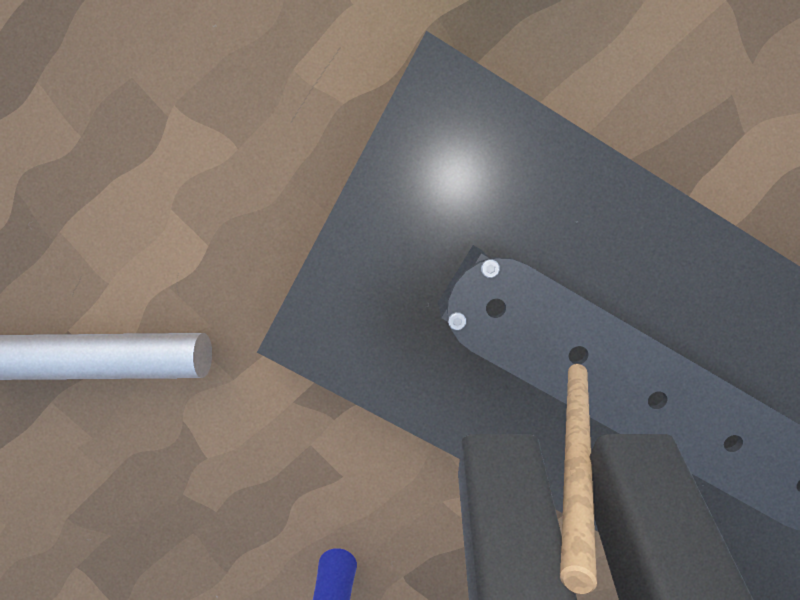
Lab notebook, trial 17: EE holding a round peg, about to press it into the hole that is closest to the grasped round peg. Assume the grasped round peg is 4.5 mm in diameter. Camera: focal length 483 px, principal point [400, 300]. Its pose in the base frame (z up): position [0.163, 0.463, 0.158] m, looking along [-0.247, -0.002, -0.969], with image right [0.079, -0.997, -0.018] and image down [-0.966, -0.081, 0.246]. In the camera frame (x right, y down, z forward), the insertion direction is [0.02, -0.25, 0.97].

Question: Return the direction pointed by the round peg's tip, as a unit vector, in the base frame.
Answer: [0.08, -0.31, -0.95]
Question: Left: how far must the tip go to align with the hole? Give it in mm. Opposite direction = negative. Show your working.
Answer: Tip at [577, 371], hole at [578, 355]
Gap along the axis ≈ 10.6 mm
Pushed straight in, it lands at [564, 356]
Its miss has a component of 14.0 px left
Scale that way ≈ 3.71 px/mm
Offset = 14.0 / 3.71 = 3.8 mm
Final answer: -3.8
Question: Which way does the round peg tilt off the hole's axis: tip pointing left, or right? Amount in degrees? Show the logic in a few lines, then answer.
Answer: Tip at [577, 371]
50 mm back along its center line: [578, 506]
If it were straight, that would be at [690, 502]
The difference has a component of 102.7 px left
At about 6.58 px/mm, that's 102.7 / 6.58 = 15.6 mm
Its tail end leans asin(15.6 / 50) = 18° that way, so its tip points right
Final answer: Right, 18°
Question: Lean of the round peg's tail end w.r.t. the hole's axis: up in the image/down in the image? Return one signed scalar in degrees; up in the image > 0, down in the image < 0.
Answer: -3
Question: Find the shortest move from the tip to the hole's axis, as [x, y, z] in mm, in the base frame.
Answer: [0.6, -3.7, 0.0]
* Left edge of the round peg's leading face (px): [569, 370]
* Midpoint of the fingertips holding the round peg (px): [560, 456]
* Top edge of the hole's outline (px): [579, 346]
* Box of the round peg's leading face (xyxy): [569, 365, 585, 378]
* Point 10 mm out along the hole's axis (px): [592, 369]
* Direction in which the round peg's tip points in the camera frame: [0.33, -0.29, 0.90]
